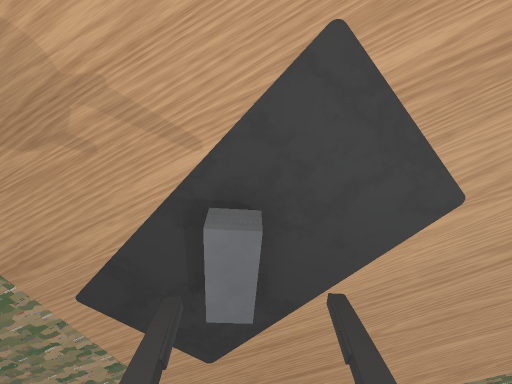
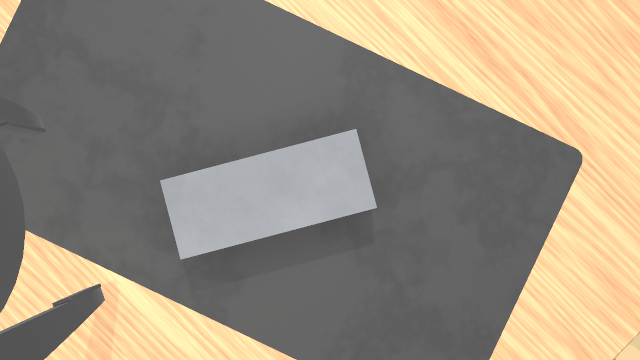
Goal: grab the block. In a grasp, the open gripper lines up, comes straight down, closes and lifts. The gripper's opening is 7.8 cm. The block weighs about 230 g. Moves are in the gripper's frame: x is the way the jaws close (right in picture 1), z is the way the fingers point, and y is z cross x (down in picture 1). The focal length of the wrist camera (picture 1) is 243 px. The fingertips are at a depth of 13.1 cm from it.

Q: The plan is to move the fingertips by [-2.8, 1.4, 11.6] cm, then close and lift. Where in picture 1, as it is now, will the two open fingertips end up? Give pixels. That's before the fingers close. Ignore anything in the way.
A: [185, 209] and [264, 208]

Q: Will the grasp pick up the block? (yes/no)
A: no

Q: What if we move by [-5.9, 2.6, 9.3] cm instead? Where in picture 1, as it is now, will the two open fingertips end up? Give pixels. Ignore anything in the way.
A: [147, 235] and [231, 233]

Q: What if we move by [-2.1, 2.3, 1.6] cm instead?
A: [160, 304] and [282, 301]

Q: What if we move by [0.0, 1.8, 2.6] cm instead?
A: [196, 286] and [313, 284]

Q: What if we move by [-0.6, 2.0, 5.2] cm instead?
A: [196, 260] and [297, 258]
